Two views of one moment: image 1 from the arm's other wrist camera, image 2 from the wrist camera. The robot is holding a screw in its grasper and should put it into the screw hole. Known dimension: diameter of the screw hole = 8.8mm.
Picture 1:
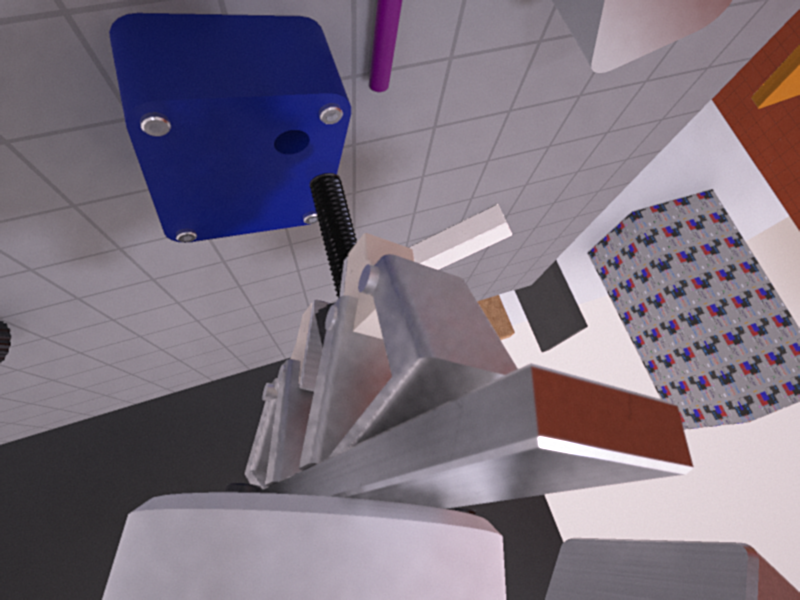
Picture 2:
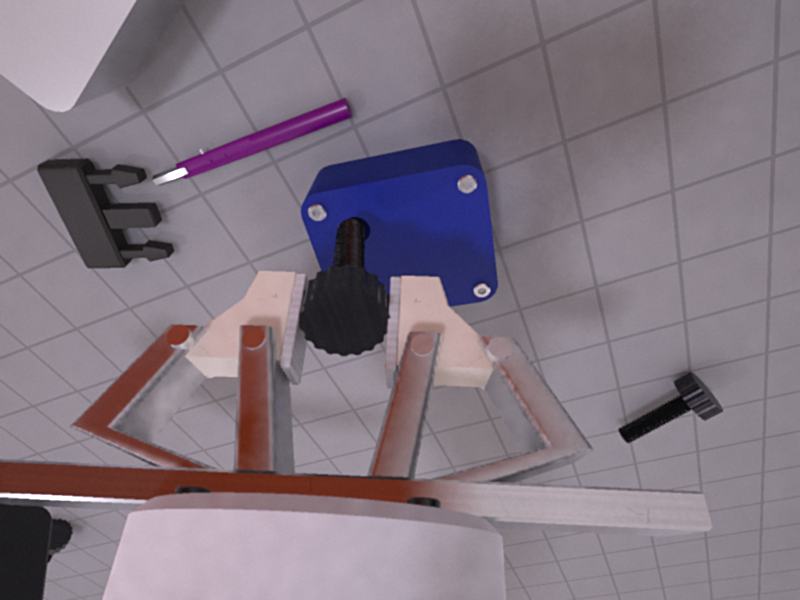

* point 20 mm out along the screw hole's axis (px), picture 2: [347, 264]
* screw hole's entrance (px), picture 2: [356, 230]
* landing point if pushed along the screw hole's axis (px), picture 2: [355, 213]
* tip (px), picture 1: [324, 181]
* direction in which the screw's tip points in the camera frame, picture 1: [-0.26, -0.94, 0.24]
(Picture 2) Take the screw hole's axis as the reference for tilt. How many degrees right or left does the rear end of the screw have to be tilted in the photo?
5° left.
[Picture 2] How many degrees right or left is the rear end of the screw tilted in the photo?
5° right.
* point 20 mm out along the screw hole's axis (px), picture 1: [313, 211]
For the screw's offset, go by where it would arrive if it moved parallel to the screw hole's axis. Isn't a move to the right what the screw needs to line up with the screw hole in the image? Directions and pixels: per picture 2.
Yes
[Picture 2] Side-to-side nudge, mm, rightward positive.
1 mm
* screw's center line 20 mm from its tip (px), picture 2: [348, 270]
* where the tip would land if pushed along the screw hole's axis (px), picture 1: [312, 144]
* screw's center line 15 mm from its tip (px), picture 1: [339, 236]
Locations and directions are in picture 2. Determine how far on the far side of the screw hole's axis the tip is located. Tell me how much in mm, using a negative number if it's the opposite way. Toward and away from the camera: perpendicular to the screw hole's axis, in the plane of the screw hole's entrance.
-5
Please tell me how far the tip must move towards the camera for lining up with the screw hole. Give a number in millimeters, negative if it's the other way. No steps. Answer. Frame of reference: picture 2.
-5
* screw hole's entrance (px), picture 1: [292, 142]
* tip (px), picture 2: [351, 230]
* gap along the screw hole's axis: 11 mm
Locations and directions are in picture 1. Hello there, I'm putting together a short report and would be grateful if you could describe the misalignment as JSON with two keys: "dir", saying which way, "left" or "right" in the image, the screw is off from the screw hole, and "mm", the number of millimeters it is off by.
{"dir": "right", "mm": 5}
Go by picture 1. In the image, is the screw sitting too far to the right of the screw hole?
Yes
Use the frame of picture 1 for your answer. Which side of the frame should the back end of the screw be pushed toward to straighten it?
Right
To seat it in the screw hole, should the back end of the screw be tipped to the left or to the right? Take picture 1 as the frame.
right
